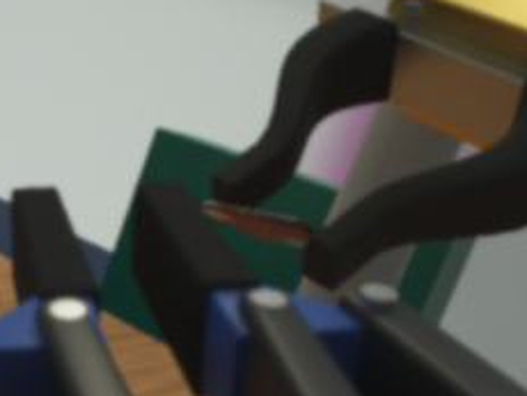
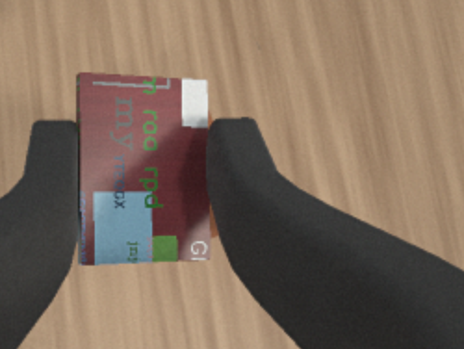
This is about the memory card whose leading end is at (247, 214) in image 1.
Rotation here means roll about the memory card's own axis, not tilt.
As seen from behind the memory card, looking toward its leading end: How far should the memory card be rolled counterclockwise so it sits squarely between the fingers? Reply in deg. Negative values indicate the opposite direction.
+20

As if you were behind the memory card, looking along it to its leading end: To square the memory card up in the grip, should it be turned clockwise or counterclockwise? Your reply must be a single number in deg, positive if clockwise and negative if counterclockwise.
-20
